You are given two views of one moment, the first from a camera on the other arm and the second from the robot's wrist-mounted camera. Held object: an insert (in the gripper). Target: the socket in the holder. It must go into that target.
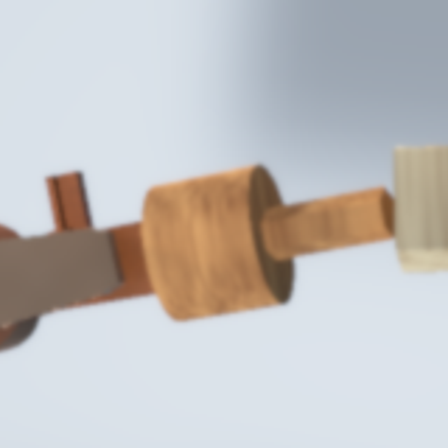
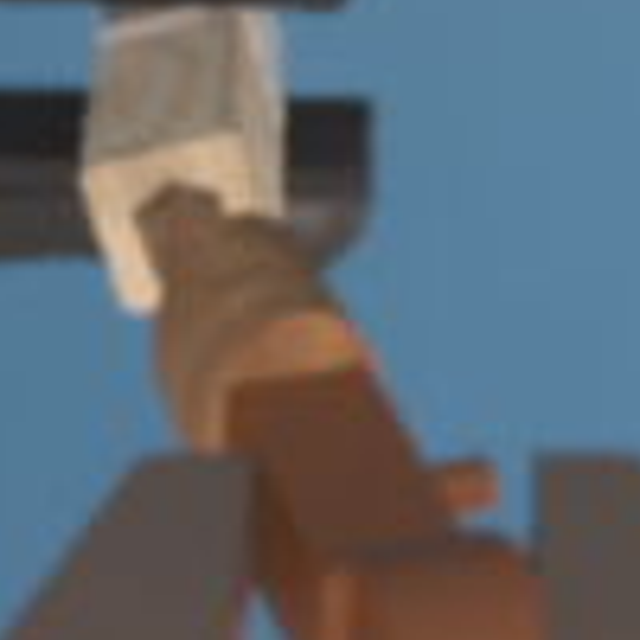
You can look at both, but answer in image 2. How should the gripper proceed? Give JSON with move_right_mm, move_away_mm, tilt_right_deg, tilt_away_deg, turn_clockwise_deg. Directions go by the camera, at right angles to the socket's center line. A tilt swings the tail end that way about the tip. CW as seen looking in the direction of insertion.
{"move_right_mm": -0.2, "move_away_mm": 0.0, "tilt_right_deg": -15, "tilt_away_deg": 9, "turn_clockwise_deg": -17}
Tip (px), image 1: (389, 212)
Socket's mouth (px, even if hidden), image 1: (398, 212)
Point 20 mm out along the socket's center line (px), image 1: (171, 222)
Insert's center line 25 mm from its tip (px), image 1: (138, 259)
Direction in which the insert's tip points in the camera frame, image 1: [0.92, -0.15, -0.35]
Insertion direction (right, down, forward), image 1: [1.00, -0.04, -0.09]
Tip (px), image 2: (184, 231)
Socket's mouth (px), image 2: (181, 223)
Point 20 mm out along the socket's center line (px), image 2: (166, 473)
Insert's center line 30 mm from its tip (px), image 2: (345, 533)
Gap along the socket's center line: 0.8 mm
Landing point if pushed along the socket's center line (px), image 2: (184, 223)
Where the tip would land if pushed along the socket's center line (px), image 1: (398, 212)
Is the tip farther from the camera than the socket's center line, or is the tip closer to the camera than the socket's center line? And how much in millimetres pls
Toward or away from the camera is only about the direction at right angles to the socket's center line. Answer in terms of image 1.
Farther, 0.2 mm
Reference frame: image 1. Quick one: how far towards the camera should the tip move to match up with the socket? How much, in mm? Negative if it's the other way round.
0.2
